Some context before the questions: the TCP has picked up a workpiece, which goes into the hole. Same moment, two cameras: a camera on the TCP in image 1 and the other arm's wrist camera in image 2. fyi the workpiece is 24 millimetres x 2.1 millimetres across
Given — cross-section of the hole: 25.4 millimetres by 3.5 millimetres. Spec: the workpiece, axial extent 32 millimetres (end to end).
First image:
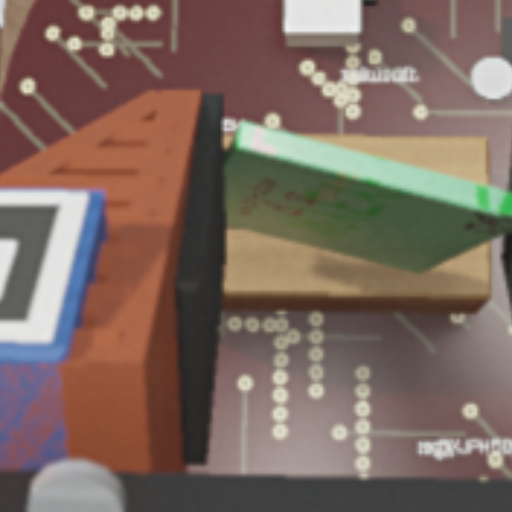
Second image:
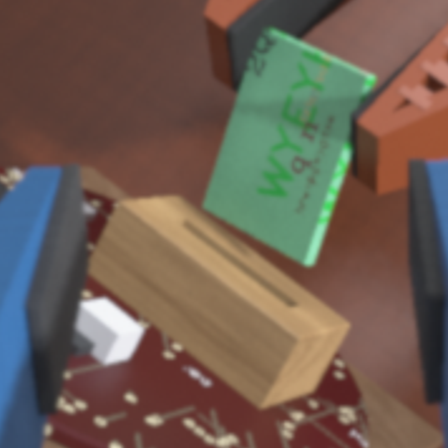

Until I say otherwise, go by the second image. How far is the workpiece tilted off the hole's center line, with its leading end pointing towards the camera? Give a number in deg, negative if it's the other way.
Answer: 6
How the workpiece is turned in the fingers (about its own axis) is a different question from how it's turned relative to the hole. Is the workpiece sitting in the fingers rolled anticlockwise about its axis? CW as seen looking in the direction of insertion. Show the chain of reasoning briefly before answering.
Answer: Across its leading end, its midline runs from [206, 208] to [308, 265]
Square in the fingers, that would run from [197, 208] to [316, 264]
So it's rolled about 12° clockwise
So: no
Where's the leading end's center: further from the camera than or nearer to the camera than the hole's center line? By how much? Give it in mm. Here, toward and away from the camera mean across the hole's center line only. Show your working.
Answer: Leading end at [256, 236], hole at [236, 262]
Gap along the axis ≈ 4.5 mm
Pushed straight in, it lands at [244, 258]
Its miss has a component of 6.6 px further from the camera
Scale that way ≈ 2.17 px/mm
Offset = 6.6 / 2.17 = 3.0 mm
So: further, 3.0 mm
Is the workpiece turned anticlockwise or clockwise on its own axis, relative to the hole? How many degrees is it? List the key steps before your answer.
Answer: Across its leading end, its midline runs from [206, 208] to [308, 265]
Matched to the hole, that would run from [197, 208] to [316, 264]
So it's rolled about 12° clockwise
So: clockwise, 12 degrees
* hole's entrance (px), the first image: [302, 213]
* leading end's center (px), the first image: [307, 235]
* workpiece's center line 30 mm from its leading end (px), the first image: [382, 177]
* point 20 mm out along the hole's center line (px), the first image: [303, 171]
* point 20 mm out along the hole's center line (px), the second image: [292, 158]
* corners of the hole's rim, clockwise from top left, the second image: [173, 219], [185, 218], [300, 305], [289, 307]
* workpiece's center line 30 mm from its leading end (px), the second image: [313, 62]
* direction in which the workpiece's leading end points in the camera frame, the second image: [-0.33, 0.92, 0.23]
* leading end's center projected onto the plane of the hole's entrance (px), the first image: [307, 243]
